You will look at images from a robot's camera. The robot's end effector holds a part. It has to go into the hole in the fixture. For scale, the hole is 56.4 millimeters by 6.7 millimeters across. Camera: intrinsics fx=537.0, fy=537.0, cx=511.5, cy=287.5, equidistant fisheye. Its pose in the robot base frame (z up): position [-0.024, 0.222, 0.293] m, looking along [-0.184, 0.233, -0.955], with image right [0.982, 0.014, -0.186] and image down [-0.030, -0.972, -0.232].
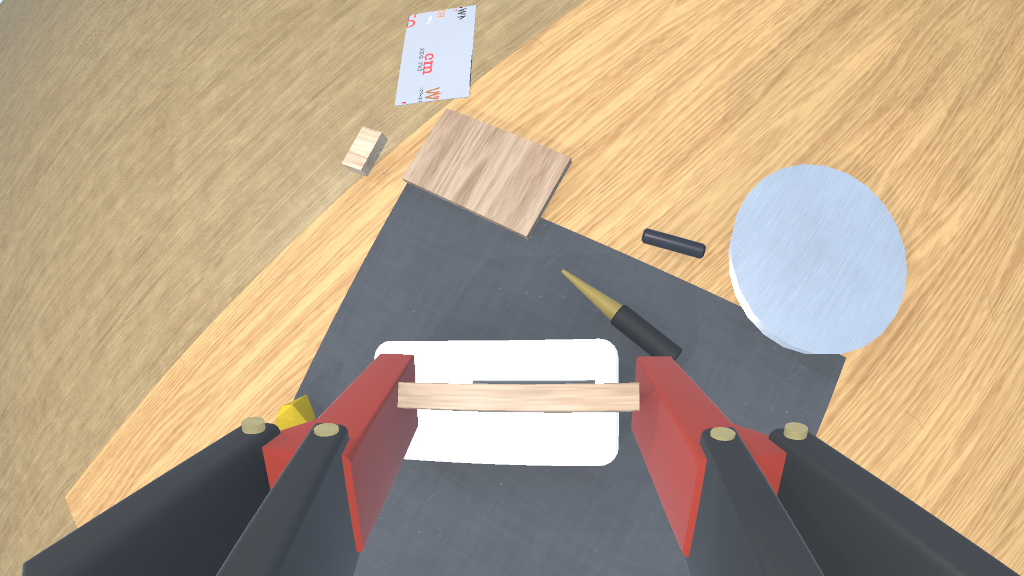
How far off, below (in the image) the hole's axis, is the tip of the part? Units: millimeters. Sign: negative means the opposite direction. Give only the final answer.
9
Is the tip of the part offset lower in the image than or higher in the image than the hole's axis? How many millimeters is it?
lower, 9 mm
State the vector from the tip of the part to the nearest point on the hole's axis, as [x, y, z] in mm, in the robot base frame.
[-14.2, 8.3, 0.0]
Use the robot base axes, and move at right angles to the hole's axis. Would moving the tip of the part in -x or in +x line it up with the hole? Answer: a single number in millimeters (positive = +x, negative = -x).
-14
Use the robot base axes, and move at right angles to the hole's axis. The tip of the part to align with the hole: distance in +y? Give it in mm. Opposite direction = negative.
8
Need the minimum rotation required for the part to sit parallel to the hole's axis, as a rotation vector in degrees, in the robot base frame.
[0, 0, 0]
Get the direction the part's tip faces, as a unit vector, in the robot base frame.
[0.00, 0.00, -1.00]
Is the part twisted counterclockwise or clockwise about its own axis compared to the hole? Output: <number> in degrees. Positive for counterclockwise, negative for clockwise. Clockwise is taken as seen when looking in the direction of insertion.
0
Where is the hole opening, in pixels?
(532, 387)
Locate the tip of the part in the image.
(556, 404)
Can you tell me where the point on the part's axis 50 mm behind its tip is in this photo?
(538, 402)
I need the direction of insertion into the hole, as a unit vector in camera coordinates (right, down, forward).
[0.19, 0.23, 0.95]
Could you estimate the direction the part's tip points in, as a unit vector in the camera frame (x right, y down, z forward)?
[0.19, 0.23, 0.96]
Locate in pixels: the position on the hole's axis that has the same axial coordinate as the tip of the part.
(520, 383)
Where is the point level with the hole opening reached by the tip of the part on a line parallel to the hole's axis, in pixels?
(563, 406)
